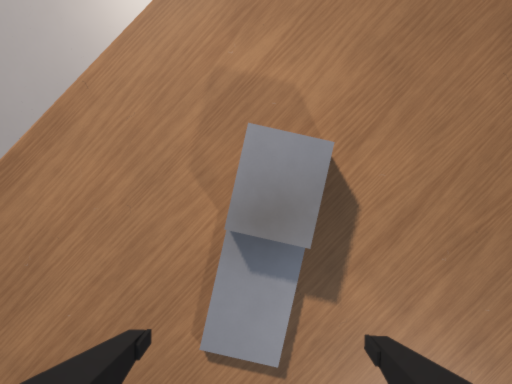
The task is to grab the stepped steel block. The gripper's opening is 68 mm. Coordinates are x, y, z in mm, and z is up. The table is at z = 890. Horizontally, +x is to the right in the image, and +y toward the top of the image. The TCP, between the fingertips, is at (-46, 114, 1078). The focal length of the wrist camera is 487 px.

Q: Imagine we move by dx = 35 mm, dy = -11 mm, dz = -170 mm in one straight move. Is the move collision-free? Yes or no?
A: Yes

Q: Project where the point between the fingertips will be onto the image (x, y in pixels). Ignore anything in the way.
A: (311, 275)

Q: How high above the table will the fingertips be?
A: 19 mm
